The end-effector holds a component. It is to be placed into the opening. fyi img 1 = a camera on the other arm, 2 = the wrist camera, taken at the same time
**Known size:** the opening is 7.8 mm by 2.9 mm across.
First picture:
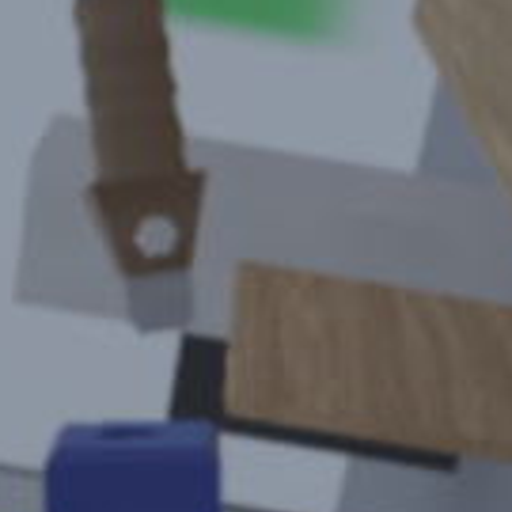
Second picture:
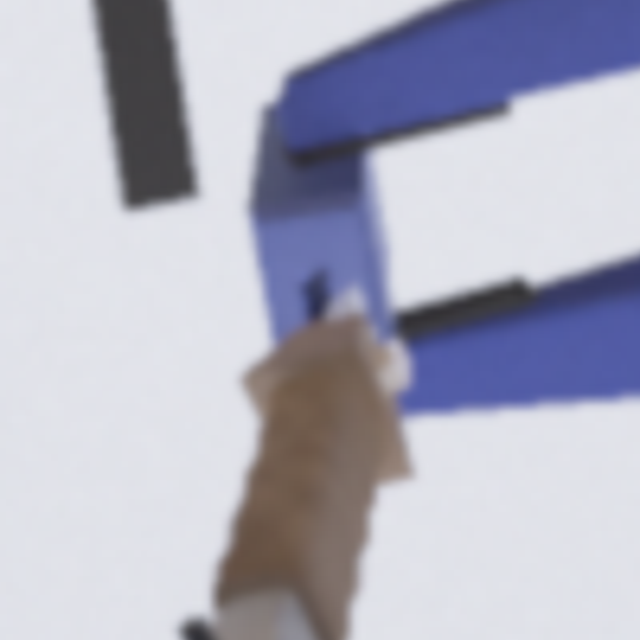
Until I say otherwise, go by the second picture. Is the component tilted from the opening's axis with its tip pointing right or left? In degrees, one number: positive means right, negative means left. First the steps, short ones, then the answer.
Tip at (356, 312)
30 mm back along its center line: (299, 537)
If it were straight, that would be at (359, 482)
The difference has a component of 59.9 px left
At about 13.4 px/mm, that's 59.9 / 13.4 = 4.5 mm
Its tail end leans asin(4.5 / 30) = 9° that way, so its tip points right
So: +9
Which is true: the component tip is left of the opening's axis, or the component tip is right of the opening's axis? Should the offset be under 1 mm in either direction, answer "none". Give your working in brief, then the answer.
Tip at (356, 312), opening at (318, 304)
Gap along the axis ≈ 12.5 mm
Pushed straight in, it lands at (355, 258)
Its miss has a component of 36.5 px right
Scale that way ≈ 10.21 px/mm
Offset = 36.5 / 10.21 = 3.6 mm
So: Right
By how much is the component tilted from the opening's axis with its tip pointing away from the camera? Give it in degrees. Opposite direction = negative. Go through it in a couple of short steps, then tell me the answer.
If it were straight, the component would be seen about 24° from end-on
It's seen about 34° from end-on
Its tail end leans 34 - 24 = 10° farther from the camera, so its tip points closer to the camera
So: -10
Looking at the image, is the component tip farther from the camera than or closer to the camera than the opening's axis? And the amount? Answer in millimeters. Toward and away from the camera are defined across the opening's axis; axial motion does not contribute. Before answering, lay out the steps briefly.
The second picture: tip at (356, 312), opening at (318, 304)
The first picture: tip at (163, 331), opening at (129, 432)
Let g be the gap along the axis, d the offset away from the second picture's camera, and s the offset to the right in the second picture
s ≈ 3.6 mm
In the second picture it looks 0.6 mm out along the axis: 0.4 g + 0.91 d - 0.02 s = 0.6
In the first picture it looks 10.6 mm out along the axis: 0.95 g + 0.07 d - 0.29 s = 10.6
Solving: g = 12.6 mm, d = -4.8 mm
So: Closer, 4.8 mm
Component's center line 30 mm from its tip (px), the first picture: (126, 69)
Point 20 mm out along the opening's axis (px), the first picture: (127, 258)
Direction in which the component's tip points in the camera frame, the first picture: [0.15, 0.97, -0.19]
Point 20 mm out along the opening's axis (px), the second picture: (315, 400)
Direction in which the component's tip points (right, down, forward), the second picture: [0.16, -0.33, 0.93]
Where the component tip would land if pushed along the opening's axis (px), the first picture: (164, 444)
